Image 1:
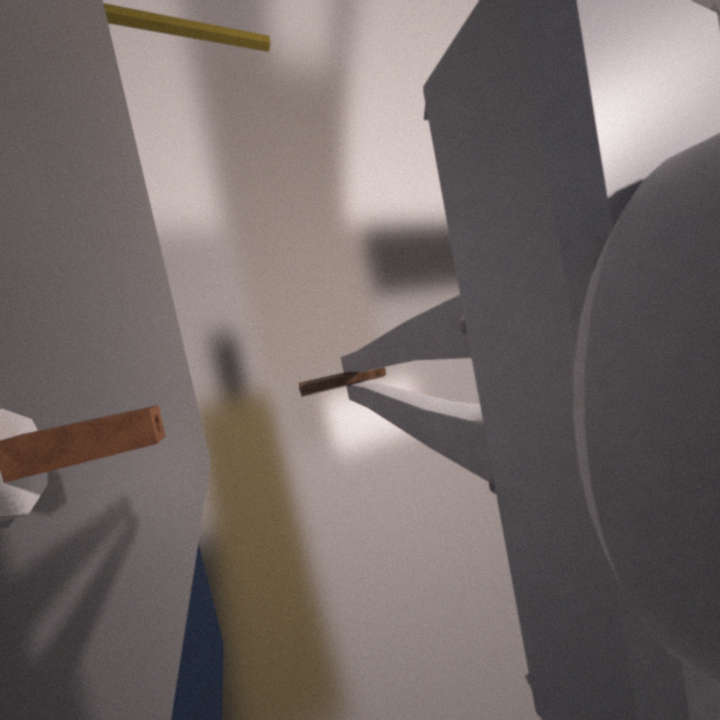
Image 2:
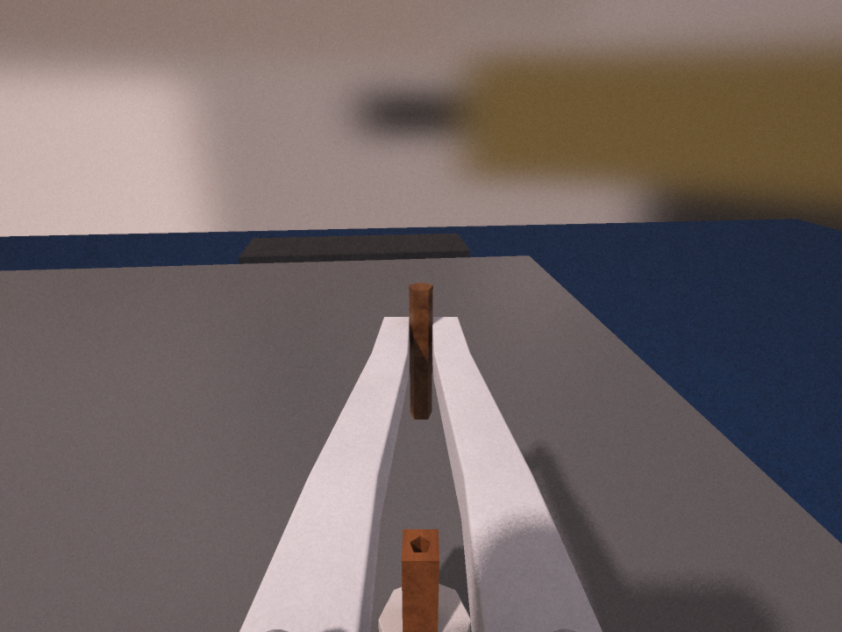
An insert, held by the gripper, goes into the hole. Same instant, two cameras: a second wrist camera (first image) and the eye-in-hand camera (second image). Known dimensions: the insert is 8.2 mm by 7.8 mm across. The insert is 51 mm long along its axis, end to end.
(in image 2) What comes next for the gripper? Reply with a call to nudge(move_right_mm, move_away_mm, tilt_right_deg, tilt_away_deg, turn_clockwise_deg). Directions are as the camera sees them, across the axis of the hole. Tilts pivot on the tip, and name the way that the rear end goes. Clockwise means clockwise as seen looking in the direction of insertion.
nudge(0.2, -0.1, 0, 0, 0)
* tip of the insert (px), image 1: [300, 390]
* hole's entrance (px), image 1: [158, 423]
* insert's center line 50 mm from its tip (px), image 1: [381, 370]
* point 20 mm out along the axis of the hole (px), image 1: [205, 412]
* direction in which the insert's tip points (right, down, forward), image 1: [-0.91, 0.20, -0.37]
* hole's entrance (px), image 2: [420, 544]
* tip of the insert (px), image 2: [421, 414]
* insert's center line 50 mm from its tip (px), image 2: [421, 290]
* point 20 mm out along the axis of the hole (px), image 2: [420, 509]
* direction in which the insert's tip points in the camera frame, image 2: [0.00, 0.92, 0.40]
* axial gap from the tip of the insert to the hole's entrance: 67.7 mm
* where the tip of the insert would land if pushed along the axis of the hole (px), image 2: [420, 544]
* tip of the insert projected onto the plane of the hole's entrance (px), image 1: [157, 423]
